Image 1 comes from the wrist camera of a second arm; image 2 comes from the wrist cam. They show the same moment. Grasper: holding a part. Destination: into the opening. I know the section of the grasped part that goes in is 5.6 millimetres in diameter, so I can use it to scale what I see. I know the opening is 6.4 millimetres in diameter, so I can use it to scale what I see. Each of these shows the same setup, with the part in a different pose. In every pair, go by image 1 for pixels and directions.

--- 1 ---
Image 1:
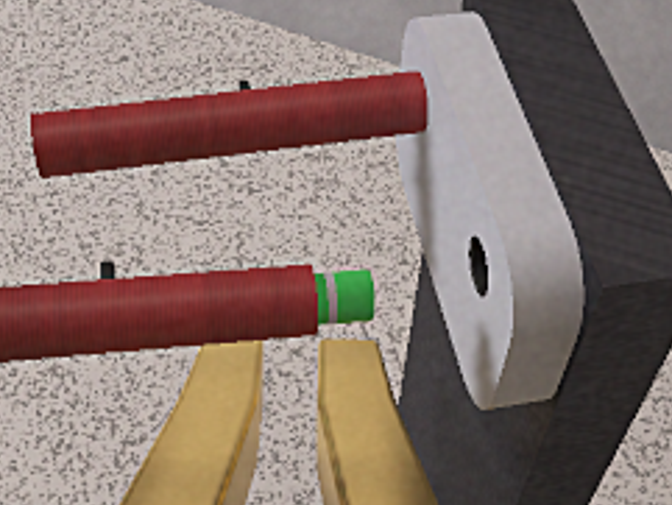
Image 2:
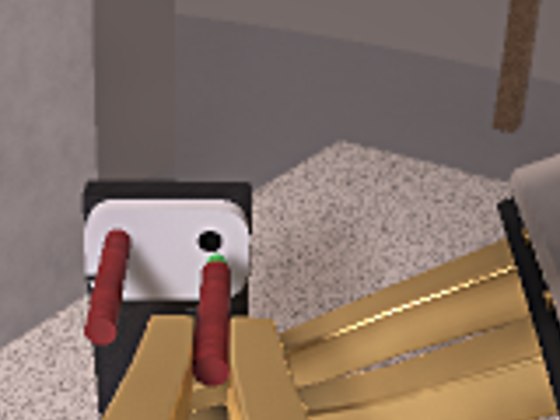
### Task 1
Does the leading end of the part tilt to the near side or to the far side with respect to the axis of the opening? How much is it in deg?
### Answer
1° to the far side
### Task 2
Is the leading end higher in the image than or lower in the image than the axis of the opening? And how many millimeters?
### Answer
1.4 mm lower
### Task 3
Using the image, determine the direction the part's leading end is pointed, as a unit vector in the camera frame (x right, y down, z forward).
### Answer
[0.98, -0.07, 0.17]

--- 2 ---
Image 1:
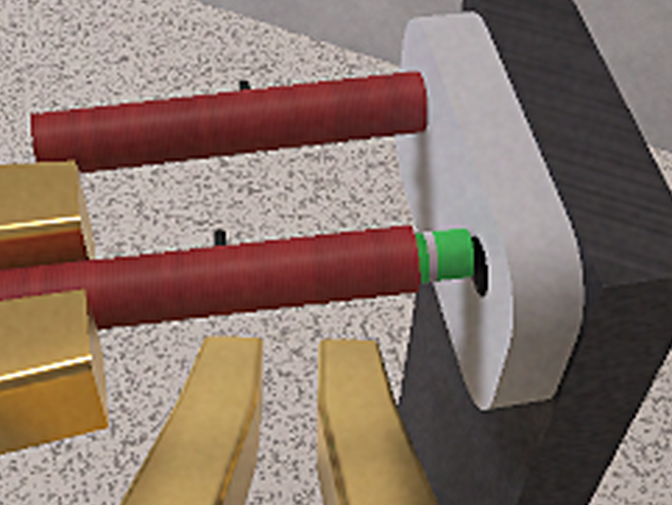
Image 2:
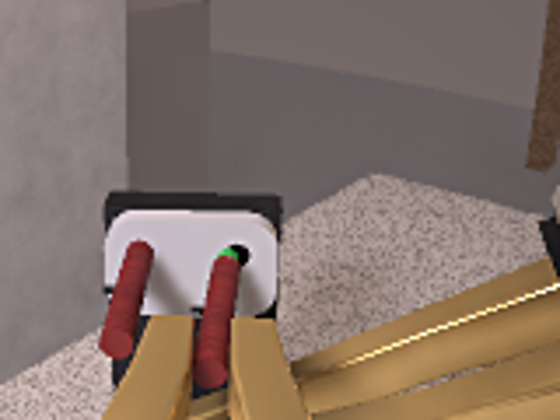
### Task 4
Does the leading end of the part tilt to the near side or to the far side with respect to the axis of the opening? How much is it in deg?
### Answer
4° to the near side
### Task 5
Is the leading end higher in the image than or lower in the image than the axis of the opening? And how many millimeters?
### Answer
1.7 mm higher
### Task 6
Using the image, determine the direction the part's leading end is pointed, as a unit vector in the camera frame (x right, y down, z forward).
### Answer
[0.99, -0.11, 0.09]
